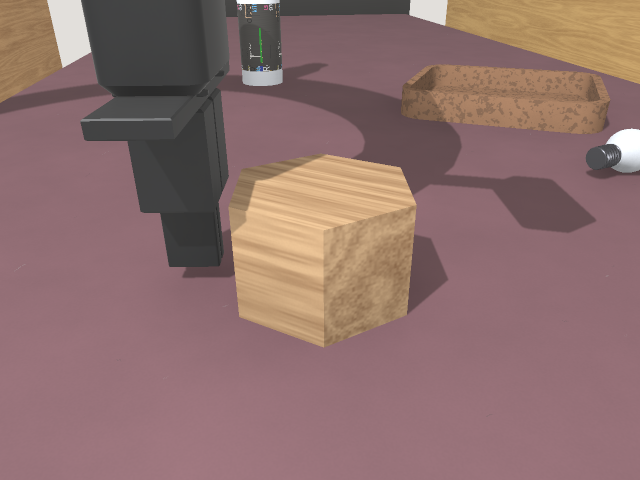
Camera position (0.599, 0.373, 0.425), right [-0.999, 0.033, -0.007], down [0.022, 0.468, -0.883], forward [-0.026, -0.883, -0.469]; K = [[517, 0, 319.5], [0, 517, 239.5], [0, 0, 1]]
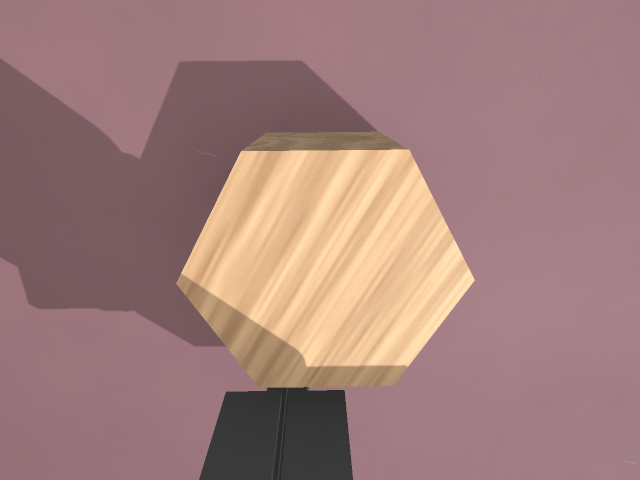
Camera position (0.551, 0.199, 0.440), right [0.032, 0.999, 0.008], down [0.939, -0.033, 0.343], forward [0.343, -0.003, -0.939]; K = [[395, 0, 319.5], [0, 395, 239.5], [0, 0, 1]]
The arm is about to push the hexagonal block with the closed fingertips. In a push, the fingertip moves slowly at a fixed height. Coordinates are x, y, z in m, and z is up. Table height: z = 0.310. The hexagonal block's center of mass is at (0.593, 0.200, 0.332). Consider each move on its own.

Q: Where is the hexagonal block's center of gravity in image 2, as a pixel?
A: (324, 248)

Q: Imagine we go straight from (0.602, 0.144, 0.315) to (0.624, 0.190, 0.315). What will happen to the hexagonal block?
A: It slides, and turns counterclockwise by about 40° (seen from above).

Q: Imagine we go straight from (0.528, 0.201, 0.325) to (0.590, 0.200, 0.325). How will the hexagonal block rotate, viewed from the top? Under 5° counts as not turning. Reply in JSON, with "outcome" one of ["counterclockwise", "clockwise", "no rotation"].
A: {"outcome": "no rotation"}

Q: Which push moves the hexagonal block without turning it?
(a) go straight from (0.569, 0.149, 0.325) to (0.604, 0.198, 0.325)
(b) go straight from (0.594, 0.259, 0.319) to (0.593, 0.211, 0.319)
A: (b)

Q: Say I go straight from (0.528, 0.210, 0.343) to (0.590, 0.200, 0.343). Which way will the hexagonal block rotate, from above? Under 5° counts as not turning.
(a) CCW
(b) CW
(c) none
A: c

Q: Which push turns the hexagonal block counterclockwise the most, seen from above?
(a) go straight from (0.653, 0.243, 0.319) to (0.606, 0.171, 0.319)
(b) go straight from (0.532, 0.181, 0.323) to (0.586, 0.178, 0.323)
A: (b)
